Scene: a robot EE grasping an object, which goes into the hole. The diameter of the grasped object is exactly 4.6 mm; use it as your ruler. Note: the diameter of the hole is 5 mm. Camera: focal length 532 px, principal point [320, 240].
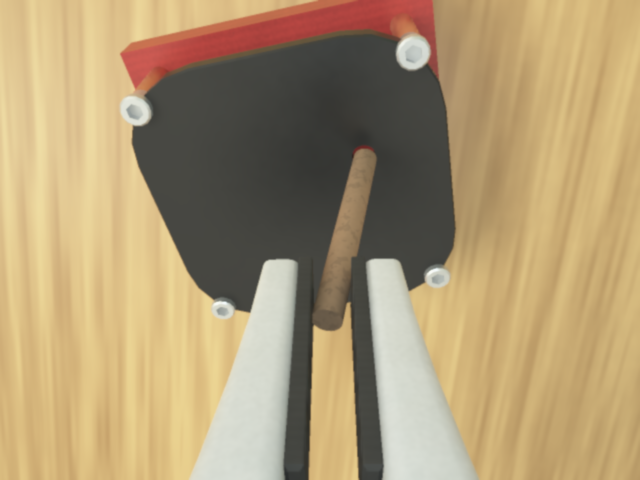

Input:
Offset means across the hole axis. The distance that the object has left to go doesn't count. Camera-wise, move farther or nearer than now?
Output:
Farther

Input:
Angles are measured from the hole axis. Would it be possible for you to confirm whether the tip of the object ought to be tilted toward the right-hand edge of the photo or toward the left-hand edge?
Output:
It ought to be tilted toward the left-hand edge.

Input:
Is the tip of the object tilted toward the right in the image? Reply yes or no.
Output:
yes

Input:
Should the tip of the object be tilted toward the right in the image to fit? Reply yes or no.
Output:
no

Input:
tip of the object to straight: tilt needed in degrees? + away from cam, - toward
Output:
+3.1°

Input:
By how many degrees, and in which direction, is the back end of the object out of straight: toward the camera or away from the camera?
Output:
3.1°, away from the camera

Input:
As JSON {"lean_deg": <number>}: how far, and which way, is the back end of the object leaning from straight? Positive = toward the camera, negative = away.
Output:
{"lean_deg": -3.1}
